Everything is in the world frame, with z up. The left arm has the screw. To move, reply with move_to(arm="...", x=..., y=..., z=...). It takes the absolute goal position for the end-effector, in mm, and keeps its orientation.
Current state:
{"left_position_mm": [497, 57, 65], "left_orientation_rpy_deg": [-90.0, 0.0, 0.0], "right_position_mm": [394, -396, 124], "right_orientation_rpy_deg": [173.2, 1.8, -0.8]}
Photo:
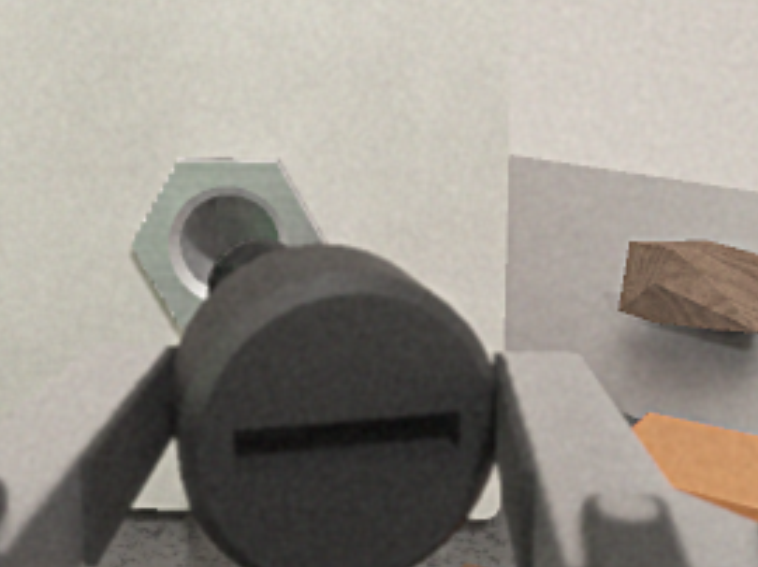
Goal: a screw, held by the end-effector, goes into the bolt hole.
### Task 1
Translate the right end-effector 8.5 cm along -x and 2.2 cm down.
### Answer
move_to(arm="right", x=309, y=-396, z=102)
